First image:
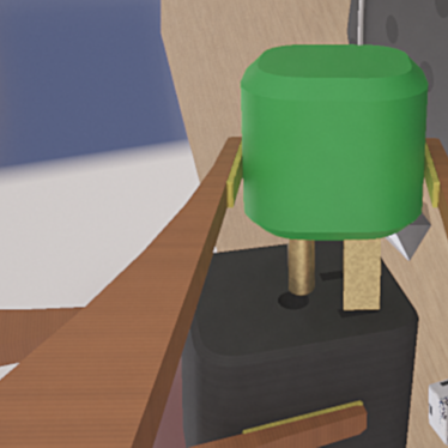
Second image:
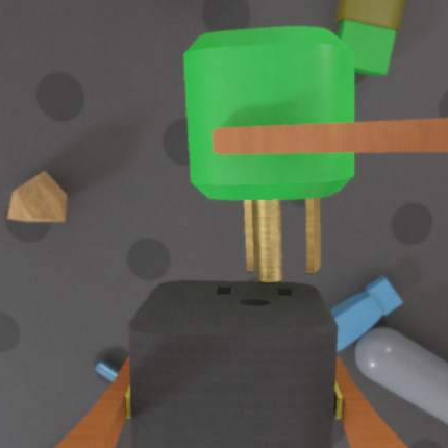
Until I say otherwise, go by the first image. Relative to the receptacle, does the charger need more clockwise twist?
No.
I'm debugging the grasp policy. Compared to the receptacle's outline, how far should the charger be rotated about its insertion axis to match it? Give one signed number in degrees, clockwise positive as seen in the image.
-17°
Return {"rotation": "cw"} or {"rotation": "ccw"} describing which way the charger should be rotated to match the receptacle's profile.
{"rotation": "ccw"}
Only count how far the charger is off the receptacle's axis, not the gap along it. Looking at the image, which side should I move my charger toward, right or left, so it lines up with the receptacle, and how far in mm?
Left, 1.8 mm
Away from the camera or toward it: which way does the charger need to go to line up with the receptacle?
away
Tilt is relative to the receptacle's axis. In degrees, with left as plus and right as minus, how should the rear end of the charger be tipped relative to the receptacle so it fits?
-2°
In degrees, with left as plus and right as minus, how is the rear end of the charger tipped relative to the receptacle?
+2°
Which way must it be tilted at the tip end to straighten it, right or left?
left
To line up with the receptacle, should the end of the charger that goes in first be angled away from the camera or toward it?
away
